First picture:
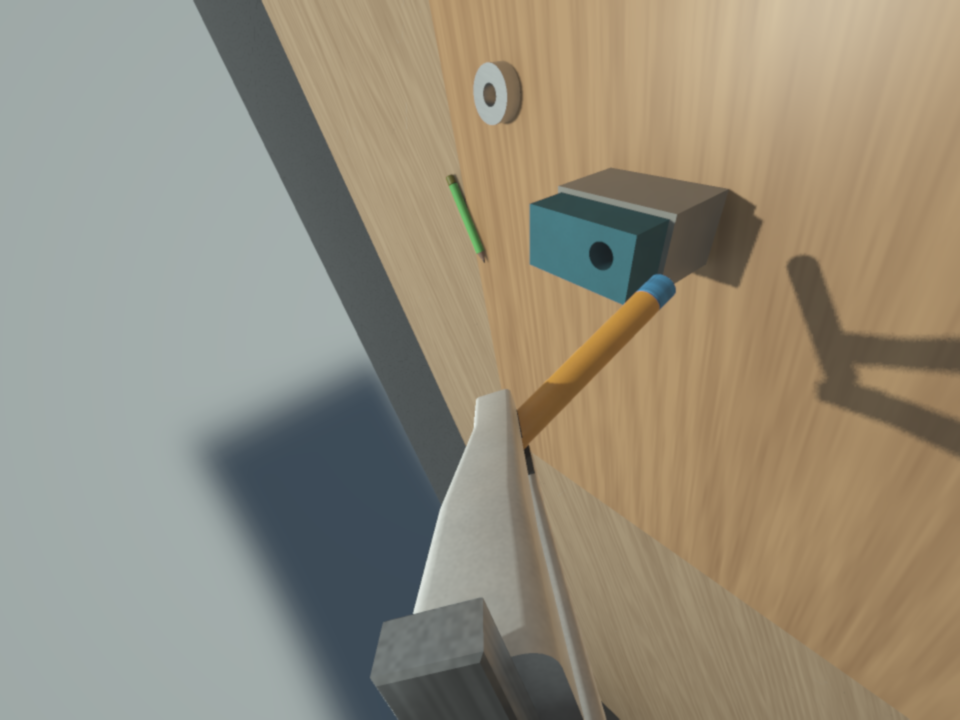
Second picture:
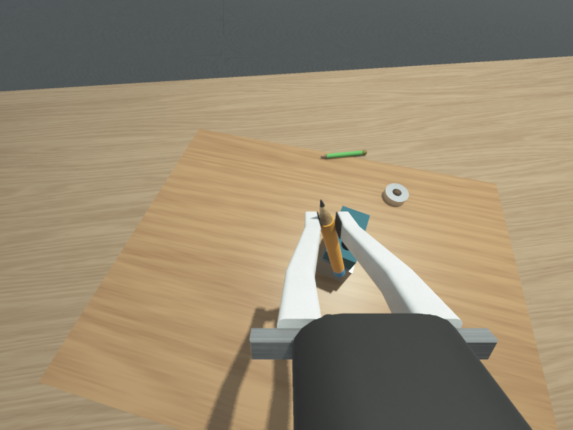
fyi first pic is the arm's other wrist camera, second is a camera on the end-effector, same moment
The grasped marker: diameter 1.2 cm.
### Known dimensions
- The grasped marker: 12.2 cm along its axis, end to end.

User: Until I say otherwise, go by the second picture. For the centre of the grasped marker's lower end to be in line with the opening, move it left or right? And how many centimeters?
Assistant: Right, 1.43 cm
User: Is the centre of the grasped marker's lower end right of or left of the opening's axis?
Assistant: Left
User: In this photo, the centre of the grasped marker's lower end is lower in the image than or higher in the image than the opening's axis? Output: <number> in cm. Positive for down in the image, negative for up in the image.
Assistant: +3.41
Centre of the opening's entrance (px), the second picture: [347, 244]
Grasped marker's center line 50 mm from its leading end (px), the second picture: [333, 250]
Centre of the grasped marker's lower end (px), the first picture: [664, 284]
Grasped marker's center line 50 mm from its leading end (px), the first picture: [586, 362]
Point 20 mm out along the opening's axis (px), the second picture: [351, 237]
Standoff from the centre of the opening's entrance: 0.52 cm
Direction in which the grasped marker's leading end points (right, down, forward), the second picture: [0.27, 0.58, 0.76]
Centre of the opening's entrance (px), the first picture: [600, 256]
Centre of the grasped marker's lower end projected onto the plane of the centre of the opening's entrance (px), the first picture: [671, 280]
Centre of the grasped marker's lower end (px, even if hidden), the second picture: [339, 272]
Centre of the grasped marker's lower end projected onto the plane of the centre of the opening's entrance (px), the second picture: [338, 273]
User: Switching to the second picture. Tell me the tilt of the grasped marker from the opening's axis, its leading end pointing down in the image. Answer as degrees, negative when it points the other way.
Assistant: +7
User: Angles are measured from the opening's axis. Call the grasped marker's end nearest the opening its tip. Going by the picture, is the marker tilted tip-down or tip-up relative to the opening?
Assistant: tip-down
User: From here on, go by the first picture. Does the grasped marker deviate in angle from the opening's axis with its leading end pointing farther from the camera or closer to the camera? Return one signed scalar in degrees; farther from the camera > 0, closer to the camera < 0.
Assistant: -13
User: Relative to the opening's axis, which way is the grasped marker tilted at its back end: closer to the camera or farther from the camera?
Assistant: Farther
